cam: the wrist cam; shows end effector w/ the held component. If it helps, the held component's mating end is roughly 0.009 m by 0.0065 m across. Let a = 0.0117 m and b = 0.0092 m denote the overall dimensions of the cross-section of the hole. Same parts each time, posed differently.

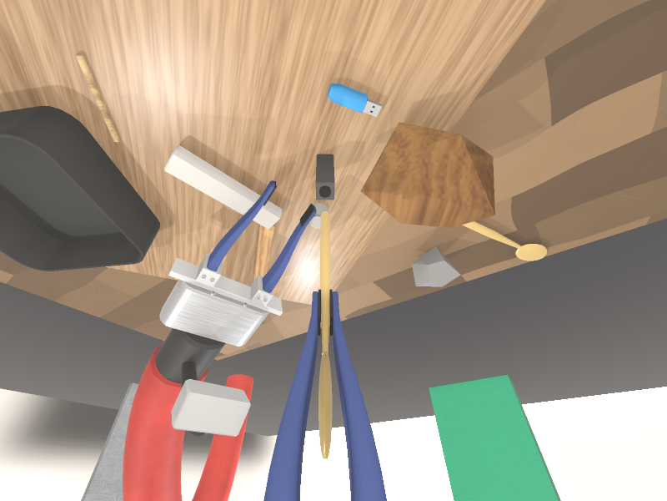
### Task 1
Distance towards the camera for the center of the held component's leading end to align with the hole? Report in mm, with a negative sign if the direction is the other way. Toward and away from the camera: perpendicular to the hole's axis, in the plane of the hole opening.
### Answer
-1.7
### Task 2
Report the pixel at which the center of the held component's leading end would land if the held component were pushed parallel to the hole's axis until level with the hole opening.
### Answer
[325, 190]

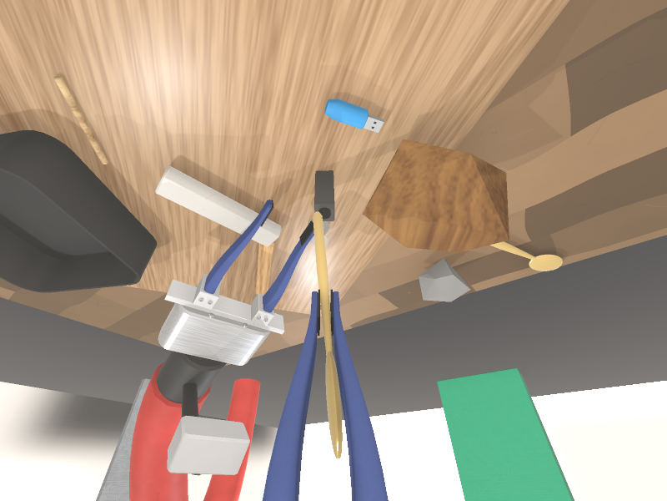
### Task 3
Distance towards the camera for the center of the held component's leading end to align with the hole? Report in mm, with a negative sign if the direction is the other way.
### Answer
-3.3
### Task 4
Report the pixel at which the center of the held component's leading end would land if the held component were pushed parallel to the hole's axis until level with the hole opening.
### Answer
[317, 209]

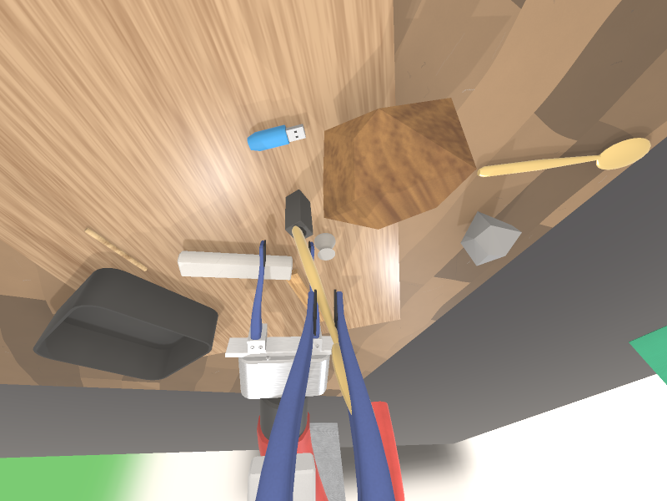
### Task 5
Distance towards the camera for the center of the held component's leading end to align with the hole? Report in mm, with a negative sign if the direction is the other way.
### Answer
-4.0
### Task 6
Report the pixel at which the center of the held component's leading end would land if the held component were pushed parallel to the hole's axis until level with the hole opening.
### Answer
[295, 228]
